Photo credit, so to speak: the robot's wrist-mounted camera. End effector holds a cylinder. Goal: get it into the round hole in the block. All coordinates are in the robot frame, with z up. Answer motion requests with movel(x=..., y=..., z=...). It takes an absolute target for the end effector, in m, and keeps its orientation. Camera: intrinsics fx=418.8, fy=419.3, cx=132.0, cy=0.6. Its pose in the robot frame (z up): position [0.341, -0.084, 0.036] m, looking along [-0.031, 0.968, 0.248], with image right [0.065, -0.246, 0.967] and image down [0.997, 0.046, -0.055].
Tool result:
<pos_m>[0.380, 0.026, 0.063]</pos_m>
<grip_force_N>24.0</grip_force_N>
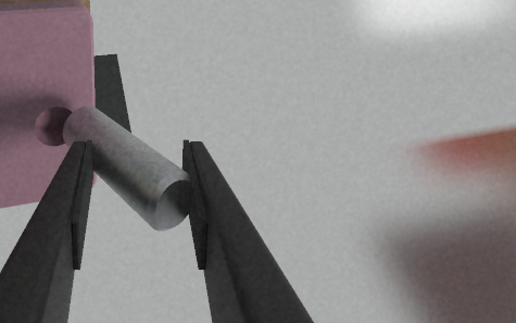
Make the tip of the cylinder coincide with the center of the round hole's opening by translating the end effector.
movel(x=0.382, y=0.038, z=0.056)
